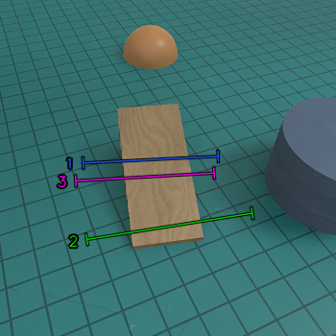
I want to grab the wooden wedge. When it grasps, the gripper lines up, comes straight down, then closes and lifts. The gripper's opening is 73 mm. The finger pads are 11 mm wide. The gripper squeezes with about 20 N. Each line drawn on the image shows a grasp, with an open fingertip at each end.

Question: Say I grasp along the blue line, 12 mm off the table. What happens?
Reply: It's held firmly, and lifts cleanly.
